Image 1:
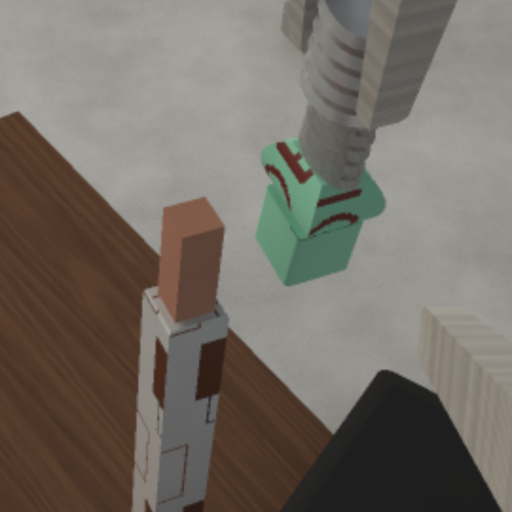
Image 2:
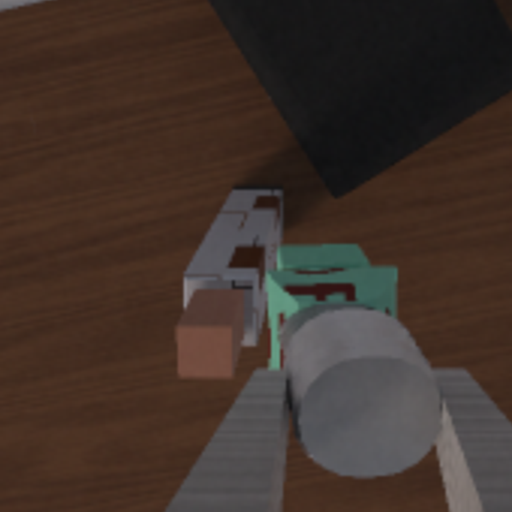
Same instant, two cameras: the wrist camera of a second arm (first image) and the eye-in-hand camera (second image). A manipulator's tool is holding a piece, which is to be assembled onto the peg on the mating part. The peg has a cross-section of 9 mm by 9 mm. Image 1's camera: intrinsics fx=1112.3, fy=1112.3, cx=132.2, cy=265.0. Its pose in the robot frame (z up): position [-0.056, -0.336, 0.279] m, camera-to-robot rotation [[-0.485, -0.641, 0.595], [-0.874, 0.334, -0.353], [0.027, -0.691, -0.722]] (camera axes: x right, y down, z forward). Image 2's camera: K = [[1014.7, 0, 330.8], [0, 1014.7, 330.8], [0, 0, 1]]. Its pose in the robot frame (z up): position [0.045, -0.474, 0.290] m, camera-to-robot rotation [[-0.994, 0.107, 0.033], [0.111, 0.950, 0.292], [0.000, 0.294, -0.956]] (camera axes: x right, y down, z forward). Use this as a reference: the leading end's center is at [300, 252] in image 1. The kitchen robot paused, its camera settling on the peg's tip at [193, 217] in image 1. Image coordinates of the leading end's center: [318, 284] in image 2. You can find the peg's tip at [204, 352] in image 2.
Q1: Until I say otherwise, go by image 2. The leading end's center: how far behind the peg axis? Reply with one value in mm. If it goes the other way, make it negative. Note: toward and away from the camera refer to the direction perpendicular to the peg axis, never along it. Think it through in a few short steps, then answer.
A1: Image 2: leading end at [318, 284], peg at [204, 352]
Image 1: leading end at [300, 252], peg at [193, 217]
Let g be the gap along the axis, d the offset away from image 2's camera, and s the offset to the right in image 2
s ≈ 15.3 mm
In image 2 it looks -16.3 mm out along the axis: 0.34 g + 0.93 d - 0.13 s = -16.3
In image 1 it looks -4.7 mm out along the axis: 0.73 g - 0.17 d - 0.67 s = -4.7
Solving: g = 3.7 mm, d = -16.7 mm
Final answer: -16.7
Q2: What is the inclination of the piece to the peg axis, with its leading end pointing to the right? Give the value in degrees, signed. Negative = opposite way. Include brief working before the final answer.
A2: Leading end at [318, 284]
50 mm back along its center line: [362, 396]
If it were straight, that would be at [313, 397]
The difference has a component of 47.8 px to the right
At about 8.98 px/mm, that's 47.8 / 8.98 = 5.3 mm
Its rear end leans asin(5.3 / 50) = 6° that way, so its leading end points to the left
Final answer: -6
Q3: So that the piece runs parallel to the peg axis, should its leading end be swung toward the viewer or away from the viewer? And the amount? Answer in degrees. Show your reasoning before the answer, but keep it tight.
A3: Leading end at [318, 284]
50 mm back along its center line: [362, 396]
If it were straight, that would be at [313, 397]
The difference has a component of 11.4 px toward the viewer
At about 8.48 px/mm, that's 11.4 / 8.48 = 1.3 mm
Its rear end leans asin(1.3 / 50) = 1° that way, so its leading end points away from the viewer
Final answer: toward, 1°
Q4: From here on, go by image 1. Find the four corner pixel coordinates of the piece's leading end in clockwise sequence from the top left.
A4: [252, 235], [314, 217], [348, 269], [285, 288]
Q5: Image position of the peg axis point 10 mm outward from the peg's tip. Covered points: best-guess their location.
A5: [197, 178]
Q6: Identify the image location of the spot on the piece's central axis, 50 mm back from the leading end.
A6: [364, 41]
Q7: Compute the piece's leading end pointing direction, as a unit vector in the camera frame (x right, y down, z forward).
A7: [-0.07, 0.61, 0.79]
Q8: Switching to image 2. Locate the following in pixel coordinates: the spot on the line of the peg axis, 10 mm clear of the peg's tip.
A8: [197, 372]
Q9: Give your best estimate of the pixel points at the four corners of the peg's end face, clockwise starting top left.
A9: [176, 326], [231, 326], [232, 378], [178, 378]
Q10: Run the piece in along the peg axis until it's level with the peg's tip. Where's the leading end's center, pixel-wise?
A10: [318, 279]
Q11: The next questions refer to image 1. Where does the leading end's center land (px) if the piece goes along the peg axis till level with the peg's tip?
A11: [297, 266]
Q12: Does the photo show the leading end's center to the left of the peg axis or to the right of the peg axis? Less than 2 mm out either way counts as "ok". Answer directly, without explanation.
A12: right
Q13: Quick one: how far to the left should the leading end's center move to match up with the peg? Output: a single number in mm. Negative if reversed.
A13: +20.6
